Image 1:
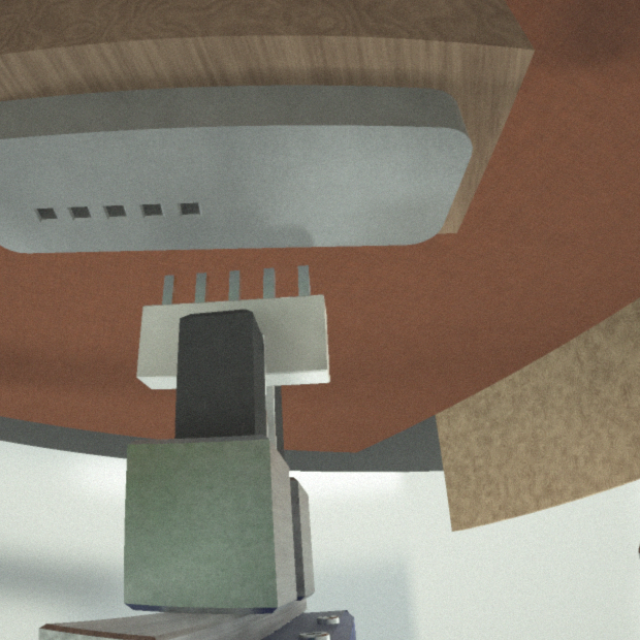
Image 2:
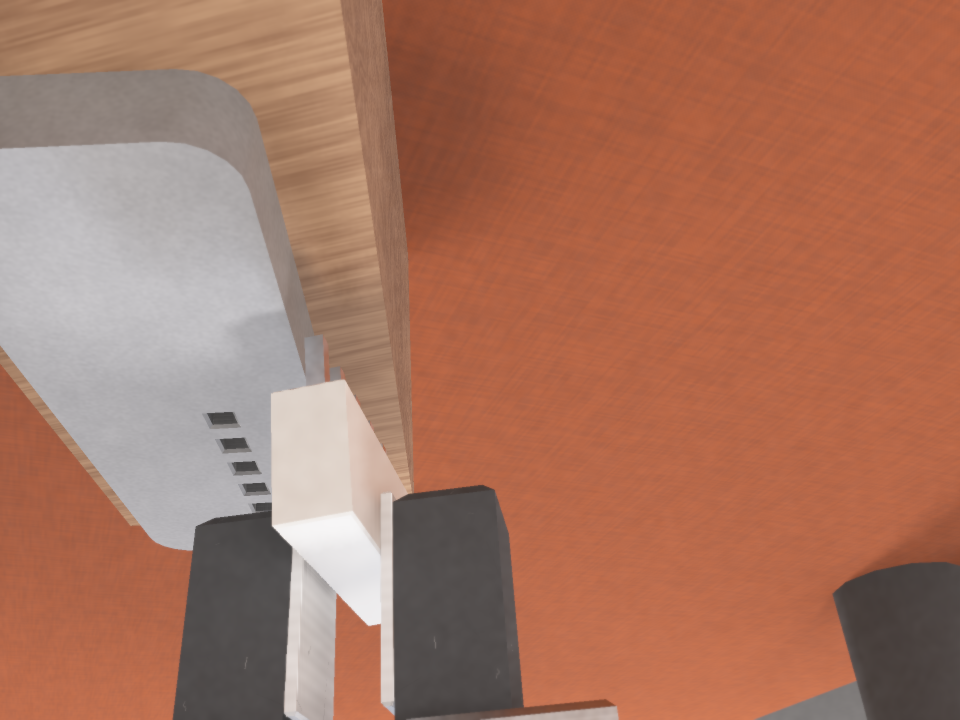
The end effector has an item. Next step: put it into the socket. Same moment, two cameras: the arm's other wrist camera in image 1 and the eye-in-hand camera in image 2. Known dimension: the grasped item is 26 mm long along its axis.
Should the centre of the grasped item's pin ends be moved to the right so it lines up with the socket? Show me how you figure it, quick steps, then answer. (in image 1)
Leading end at (235, 273), socket at (115, 212)
Gap along the axis ≈ 2.8 mm
Pushed straight in, it lands at (235, 262)
Its miss has a component of 124.1 px to the right
Scale that way ≈ 4.45 px/mm
Offset = 124.1 / 4.45 = 27.9 mm
Answer: no

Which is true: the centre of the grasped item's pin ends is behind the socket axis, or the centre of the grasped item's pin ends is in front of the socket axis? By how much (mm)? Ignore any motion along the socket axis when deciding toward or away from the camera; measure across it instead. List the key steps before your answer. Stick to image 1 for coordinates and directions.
Image 1: leading end at (235, 273), socket at (115, 212)
Image 2: leading end at (349, 400), socket at (244, 468)
Let g be the gap along the axis, d the offset away from image 1's camera, and s the offset to the right in image 1
s ≈ 27.9 mm
In image 1 it looks 8.9 mm out along the axis: 0.8 g + 0.59 d - 0.09 s = 8.9
In image 2 it looks 13.7 mm across the axis (right is positive): 1.0 d - 0.06 s = 13.7
Solving: g = 2.9 mm, d = 15.4 mm
Answer: behind, 15.4 mm

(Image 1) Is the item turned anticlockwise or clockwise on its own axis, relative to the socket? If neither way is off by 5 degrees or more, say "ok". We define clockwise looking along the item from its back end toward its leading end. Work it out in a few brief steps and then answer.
Across its leading end, its midline runs from (166, 277) to (308, 267)
Matched to the socket, that would run from (163, 272) to (309, 272)
So it's rolled about 9° anticlockwise
Answer: anticlockwise

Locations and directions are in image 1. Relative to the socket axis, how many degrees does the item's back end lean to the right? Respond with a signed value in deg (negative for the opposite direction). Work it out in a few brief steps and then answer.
Leading end at (235, 273)
10 mm back along its center line: (234, 312)
If it were straight, that would be at (235, 310)
The difference has a component of 0.5 px to the left
At about 4.4 px/mm, that's 0.5 / 4.4 = 0.1 mm
Its back end leans asin(0.1 / 10) = 1° that way, so its leading end points to the right
Answer: -1

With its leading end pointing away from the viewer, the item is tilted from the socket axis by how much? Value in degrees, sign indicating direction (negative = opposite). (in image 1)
-4

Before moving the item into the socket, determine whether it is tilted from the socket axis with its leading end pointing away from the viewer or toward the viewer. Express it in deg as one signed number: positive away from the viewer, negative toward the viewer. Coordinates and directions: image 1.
-4
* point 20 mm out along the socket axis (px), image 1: (102, 295)
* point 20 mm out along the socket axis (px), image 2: (234, 584)
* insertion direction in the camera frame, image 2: [-0.06, -0.83, 0.55]
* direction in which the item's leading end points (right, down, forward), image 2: [-0.13, -0.84, 0.53]
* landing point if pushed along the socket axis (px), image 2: (350, 383)
